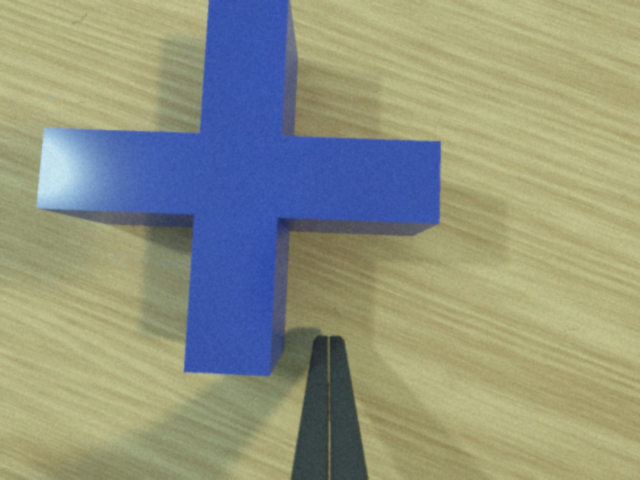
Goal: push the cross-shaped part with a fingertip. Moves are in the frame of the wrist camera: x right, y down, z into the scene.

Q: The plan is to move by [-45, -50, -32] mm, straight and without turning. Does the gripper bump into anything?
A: Yes.

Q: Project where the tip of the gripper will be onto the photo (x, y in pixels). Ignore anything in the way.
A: [97, 119]

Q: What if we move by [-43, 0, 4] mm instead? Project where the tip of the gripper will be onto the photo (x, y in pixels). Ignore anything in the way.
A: [170, 338]
